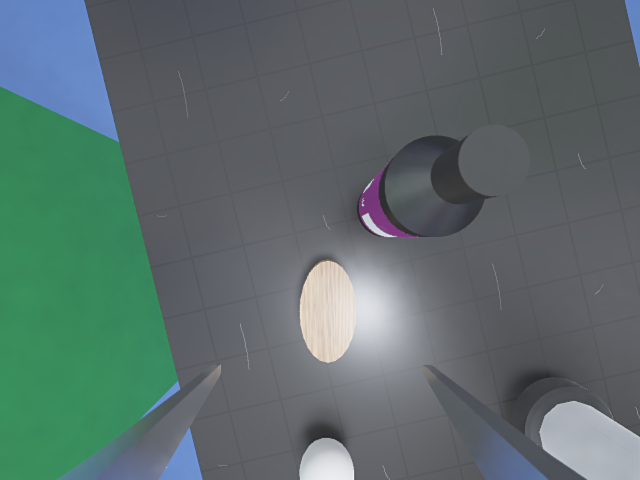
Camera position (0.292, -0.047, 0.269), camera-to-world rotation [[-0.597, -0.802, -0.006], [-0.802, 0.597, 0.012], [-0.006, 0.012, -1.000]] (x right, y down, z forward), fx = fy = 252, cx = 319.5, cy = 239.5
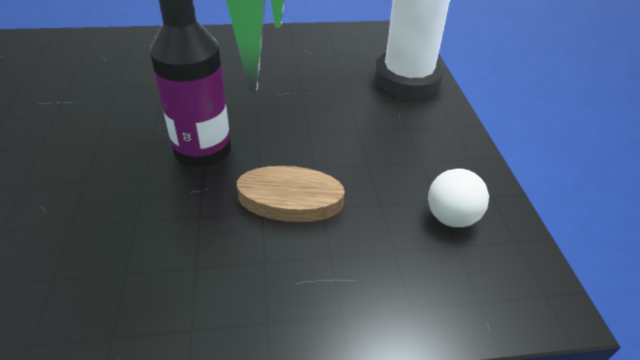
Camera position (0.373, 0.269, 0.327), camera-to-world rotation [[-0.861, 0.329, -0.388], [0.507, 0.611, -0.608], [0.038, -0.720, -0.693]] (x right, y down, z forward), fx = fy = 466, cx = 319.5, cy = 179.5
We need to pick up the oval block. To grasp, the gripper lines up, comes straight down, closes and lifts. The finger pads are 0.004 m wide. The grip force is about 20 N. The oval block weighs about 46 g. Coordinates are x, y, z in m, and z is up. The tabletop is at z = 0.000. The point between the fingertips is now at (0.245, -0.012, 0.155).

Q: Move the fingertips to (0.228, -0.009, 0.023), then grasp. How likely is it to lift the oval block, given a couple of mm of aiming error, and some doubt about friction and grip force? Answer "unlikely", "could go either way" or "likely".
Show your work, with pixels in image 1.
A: Open fingertips: (282, 313) and (375, 313)
Their height above the table: 0.023 m
Way in: clear.
Between the pads: nothing. They close 0.006 m short of it.
Answer: unlikely

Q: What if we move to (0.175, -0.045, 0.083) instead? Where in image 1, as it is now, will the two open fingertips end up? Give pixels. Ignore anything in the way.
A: (351, 366) and (474, 366)

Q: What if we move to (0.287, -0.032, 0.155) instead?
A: (200, 268) and (402, 268)

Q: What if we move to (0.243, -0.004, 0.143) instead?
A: (220, 367) and (402, 368)

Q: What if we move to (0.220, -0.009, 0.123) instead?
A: (265, 375) and (421, 375)

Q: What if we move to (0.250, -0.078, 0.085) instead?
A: (327, 258) and (453, 257)

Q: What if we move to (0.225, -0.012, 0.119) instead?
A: (264, 363) and (417, 363)

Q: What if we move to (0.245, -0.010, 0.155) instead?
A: (217, 371) and (419, 371)
